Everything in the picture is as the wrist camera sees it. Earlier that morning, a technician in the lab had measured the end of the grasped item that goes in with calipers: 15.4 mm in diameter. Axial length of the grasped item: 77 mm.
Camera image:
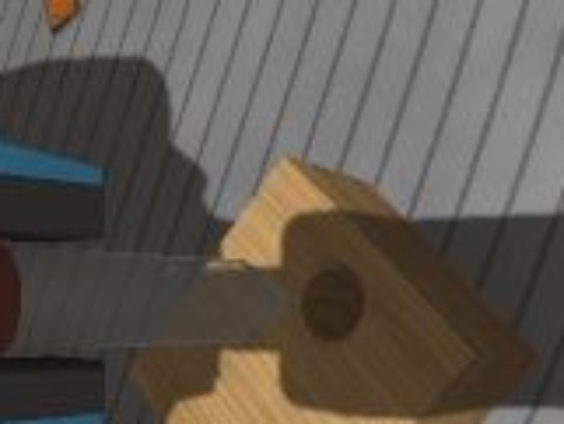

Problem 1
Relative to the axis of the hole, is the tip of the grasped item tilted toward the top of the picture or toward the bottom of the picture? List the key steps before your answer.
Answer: Tip at (280, 301)
50 mm back along its center line: (91, 299)
If it were straight, that would be at (93, 279)
The difference has a component of 19.9 px toward the bottom of the picture
At about 6.32 px/mm, that's 19.9 / 6.32 = 3.1 mm
Its back end leans asin(3.1 / 50) = 4° that way, so its tip points toward the top of the picture
Final answer: up
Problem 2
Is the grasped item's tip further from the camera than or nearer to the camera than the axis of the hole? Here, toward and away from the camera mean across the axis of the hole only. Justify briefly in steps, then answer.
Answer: Tip at (280, 301), hole at (327, 303)
Gap along the axis ≈ 27.1 mm
Pushed straight in, it lands at (351, 309)
Its miss has a component of 25.0 px nearer to the camera
Scale that way ≈ 3.75 px/mm
Offset = 25.0 / 3.75 = 6.7 mm
Final answer: nearer
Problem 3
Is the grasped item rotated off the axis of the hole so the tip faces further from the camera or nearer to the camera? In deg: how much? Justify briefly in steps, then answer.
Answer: If it were straight, the grasped item would be seen about 36° from end-on
It's seen about 36° from end-on
Its back end leans 36 - 36 = 0°
Final answer: 0°
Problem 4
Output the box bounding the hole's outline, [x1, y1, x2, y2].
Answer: [297, 266, 358, 339]
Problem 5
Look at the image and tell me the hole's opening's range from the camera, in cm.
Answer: 21.0 cm
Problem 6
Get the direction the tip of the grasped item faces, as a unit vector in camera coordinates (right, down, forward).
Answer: [0.76, 0.01, 0.65]
